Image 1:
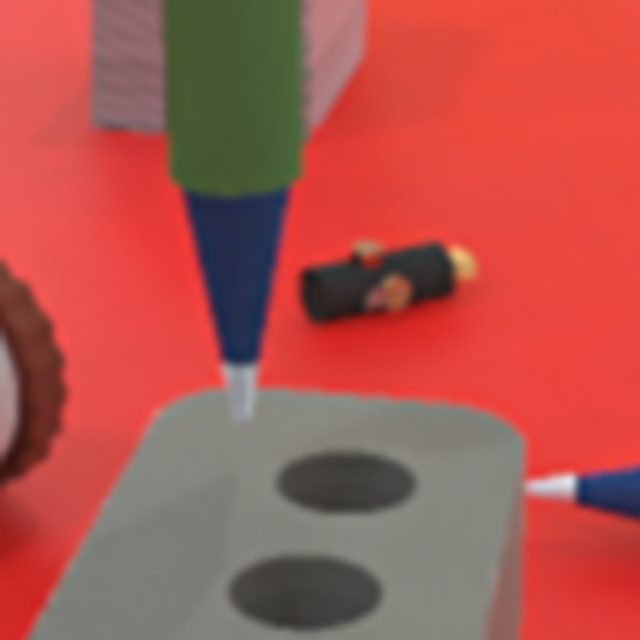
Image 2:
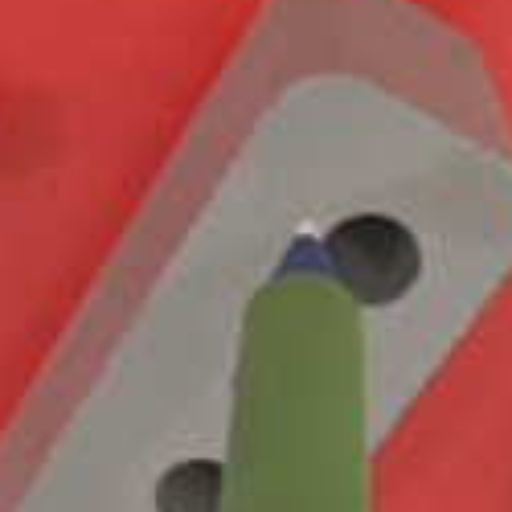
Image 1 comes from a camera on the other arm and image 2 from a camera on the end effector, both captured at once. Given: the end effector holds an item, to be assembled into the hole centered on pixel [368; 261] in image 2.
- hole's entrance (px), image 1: (346, 482)
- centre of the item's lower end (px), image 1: (242, 419)
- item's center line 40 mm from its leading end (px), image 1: (232, 25)
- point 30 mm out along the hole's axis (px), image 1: (350, 186)
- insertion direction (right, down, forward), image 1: [-0.01, 0.98, 0.20]
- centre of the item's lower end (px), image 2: (306, 225)
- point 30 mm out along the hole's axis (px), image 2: (382, 384)
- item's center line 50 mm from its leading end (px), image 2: (296, 455)
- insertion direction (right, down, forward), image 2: [0.00, -0.46, 0.89]
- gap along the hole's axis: 5 mm
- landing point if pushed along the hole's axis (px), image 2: (306, 209)
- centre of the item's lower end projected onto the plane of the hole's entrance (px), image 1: (241, 463)
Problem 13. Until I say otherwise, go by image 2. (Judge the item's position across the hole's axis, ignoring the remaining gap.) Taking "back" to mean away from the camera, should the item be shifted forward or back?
back
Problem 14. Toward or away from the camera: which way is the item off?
Toward the camera
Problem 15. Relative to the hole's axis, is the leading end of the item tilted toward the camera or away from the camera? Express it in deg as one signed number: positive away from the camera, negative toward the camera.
0.2
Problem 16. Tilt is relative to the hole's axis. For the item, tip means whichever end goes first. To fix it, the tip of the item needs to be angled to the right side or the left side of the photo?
It needs to be angled to the left side.
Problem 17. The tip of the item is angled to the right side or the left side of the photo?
It is angled to the right side.
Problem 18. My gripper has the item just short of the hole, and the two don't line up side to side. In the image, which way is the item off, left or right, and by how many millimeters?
Left, 7 mm
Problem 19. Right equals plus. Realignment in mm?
7 mm
